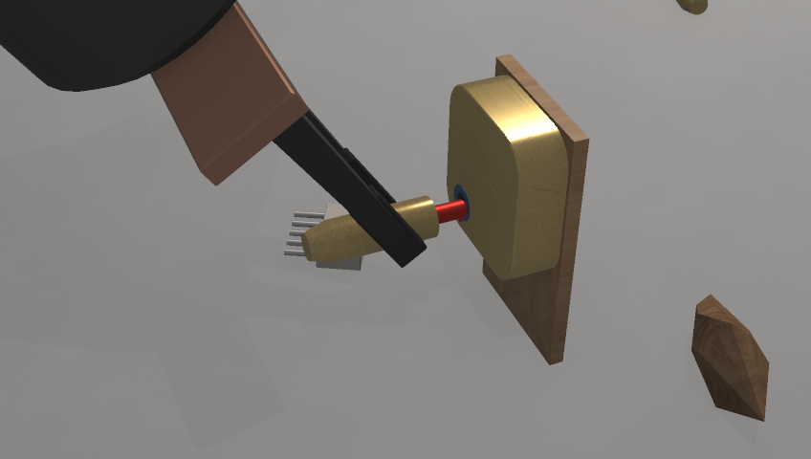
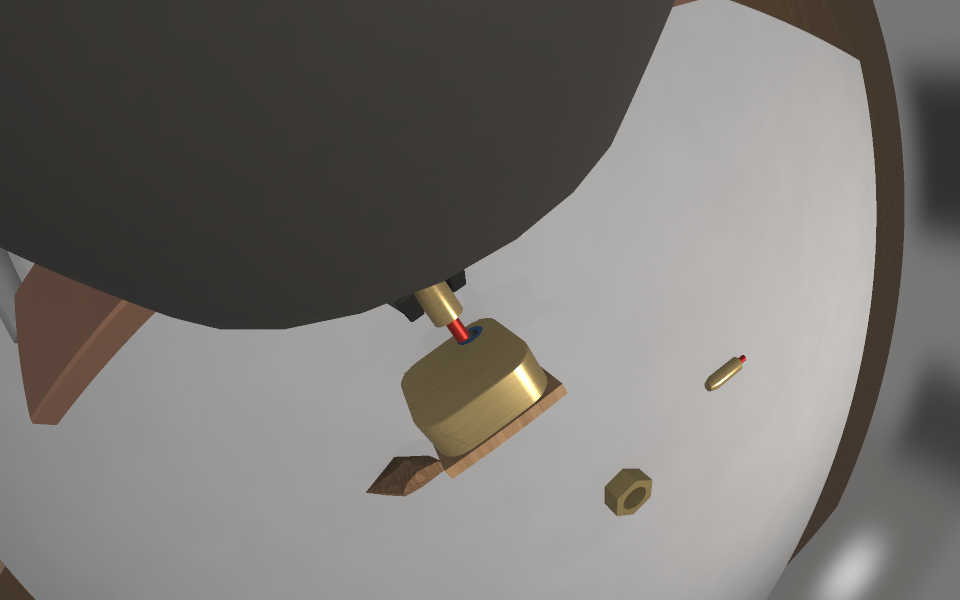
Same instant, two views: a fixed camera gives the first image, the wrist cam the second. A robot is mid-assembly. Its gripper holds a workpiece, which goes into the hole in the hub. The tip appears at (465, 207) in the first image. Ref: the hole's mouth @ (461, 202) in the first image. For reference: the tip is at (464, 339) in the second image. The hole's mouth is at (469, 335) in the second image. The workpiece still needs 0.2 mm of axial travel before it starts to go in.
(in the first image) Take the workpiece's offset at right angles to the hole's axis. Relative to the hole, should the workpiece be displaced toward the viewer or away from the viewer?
Away from the viewer

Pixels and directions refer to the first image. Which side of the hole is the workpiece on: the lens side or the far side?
the lens side

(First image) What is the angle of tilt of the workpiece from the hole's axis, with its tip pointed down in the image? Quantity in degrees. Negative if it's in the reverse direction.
0

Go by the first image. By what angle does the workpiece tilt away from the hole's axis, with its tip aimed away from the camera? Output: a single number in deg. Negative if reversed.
0

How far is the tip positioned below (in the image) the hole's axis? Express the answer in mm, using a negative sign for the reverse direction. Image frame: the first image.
1.7
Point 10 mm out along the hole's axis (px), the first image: (430, 210)
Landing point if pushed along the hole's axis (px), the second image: (464, 339)
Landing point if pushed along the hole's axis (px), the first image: (465, 207)

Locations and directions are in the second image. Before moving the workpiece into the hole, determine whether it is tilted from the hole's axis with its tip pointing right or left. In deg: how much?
0°

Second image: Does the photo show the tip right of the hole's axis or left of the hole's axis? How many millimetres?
Left, 2.6 mm

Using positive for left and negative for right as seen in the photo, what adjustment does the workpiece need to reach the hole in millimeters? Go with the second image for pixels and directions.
-2.6 mm
